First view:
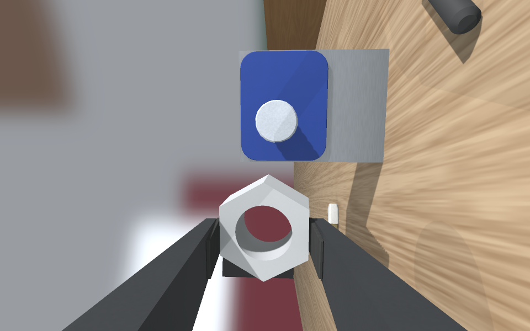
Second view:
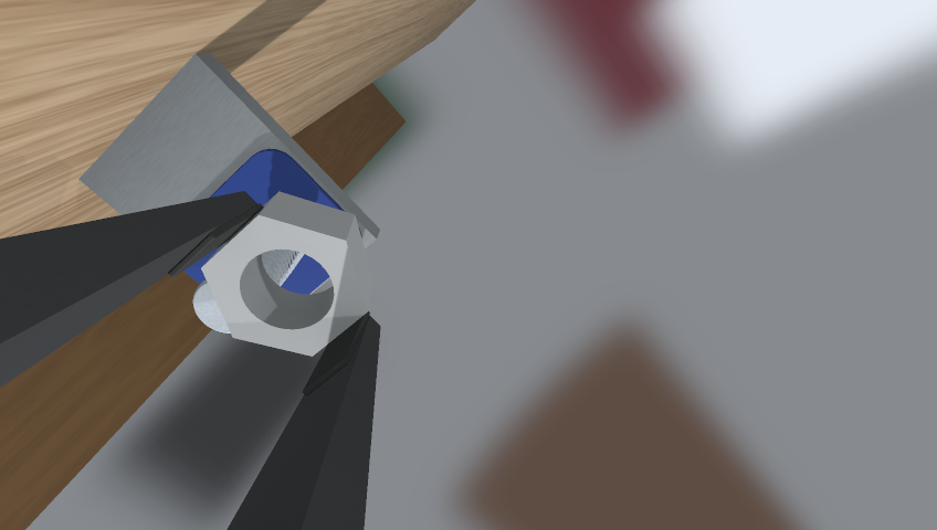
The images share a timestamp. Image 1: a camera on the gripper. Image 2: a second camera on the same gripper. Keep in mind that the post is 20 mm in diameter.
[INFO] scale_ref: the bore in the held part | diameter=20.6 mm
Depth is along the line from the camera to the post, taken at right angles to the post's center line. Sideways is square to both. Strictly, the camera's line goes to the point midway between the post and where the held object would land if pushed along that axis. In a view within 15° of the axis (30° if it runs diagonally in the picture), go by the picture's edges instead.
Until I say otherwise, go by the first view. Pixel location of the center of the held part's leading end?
[268, 218]
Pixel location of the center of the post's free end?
[276, 121]
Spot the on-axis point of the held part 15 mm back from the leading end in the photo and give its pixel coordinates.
[264, 231]
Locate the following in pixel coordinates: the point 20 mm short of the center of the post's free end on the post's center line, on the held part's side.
[275, 120]
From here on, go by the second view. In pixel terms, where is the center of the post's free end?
[224, 307]
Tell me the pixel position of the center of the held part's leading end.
[303, 259]
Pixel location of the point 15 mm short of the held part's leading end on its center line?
[289, 286]
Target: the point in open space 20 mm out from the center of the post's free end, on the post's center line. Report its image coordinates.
[193, 341]
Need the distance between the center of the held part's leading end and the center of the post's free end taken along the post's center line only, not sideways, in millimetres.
19 mm
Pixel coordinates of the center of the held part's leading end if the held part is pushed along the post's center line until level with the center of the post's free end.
[321, 234]
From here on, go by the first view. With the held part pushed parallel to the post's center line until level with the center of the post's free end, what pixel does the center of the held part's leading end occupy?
[270, 205]
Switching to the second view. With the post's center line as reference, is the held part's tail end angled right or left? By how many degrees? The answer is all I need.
Right, 4°
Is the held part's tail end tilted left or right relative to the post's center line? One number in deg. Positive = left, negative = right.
-4
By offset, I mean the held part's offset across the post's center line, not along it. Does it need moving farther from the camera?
Yes.
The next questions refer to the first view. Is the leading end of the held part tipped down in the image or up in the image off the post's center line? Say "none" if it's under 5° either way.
none
